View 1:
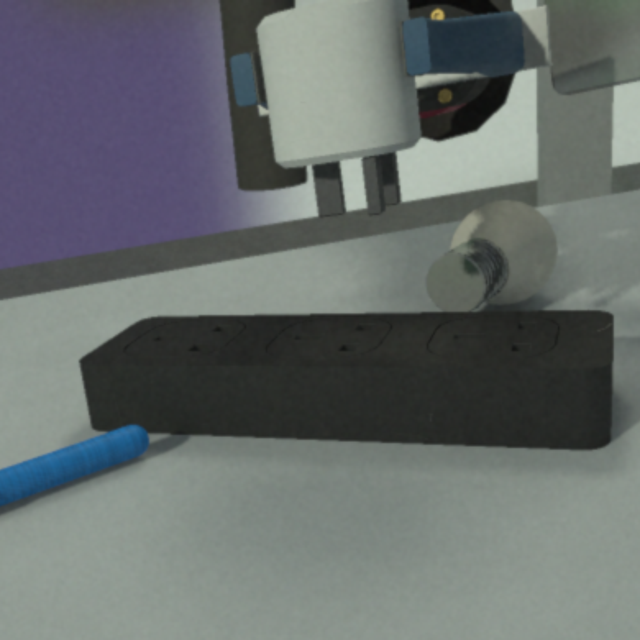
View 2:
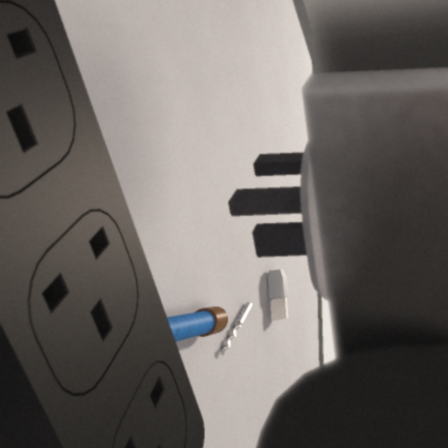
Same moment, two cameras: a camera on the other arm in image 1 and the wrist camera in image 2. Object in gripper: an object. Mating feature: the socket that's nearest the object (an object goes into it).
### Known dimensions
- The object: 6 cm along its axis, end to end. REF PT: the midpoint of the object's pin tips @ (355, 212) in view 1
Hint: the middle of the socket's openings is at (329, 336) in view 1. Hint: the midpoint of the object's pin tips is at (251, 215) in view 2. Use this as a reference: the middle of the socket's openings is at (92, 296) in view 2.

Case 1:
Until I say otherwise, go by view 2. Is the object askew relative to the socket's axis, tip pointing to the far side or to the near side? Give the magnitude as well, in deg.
Far side, 1°
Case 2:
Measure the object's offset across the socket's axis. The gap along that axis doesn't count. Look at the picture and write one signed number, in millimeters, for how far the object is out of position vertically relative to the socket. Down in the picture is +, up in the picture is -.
-15.6 mm
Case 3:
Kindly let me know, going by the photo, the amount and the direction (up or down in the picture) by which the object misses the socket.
Up, 15.6 mm
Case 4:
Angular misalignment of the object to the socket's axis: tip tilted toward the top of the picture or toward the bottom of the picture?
Up
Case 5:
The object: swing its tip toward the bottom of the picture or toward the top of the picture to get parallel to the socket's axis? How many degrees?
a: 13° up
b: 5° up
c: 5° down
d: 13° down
c
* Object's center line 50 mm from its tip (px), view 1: (334, 43)
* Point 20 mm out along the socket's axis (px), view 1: (324, 279)
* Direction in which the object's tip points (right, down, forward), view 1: [0.16, 0.95, 0.27]
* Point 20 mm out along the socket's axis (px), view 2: (169, 286)
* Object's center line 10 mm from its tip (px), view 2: (289, 214)
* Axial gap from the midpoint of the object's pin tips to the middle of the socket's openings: 42.7 mm
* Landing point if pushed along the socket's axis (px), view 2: (86, 236)
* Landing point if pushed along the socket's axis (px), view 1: (365, 343)
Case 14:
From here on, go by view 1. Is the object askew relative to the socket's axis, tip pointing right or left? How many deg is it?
Right, 3°
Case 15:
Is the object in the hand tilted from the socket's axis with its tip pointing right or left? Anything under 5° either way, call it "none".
none
